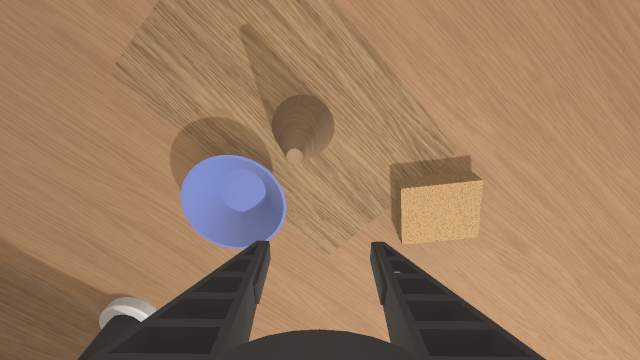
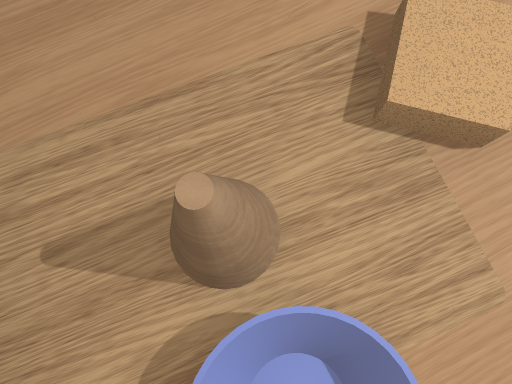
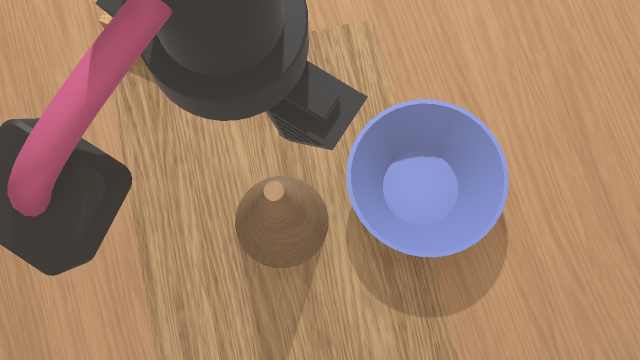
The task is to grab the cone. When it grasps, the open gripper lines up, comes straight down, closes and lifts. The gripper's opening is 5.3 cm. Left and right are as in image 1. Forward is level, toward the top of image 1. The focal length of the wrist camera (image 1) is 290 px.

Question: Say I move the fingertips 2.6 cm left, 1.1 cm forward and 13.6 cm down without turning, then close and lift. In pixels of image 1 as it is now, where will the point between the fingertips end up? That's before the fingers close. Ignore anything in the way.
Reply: (293, 154)

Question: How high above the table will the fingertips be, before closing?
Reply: 9.7 cm

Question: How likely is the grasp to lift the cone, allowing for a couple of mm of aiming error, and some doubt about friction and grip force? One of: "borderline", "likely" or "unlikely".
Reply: likely

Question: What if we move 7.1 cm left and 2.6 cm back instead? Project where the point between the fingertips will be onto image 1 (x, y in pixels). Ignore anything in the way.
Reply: (194, 287)

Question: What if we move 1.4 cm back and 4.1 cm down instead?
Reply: (320, 231)

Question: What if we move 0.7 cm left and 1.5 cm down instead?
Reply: (308, 234)

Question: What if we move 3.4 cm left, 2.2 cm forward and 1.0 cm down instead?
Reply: (256, 204)

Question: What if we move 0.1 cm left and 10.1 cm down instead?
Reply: (319, 178)

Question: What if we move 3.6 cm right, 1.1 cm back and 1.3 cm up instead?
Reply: (392, 285)

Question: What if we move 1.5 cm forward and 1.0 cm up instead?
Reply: (320, 236)

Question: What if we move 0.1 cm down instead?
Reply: (320, 248)
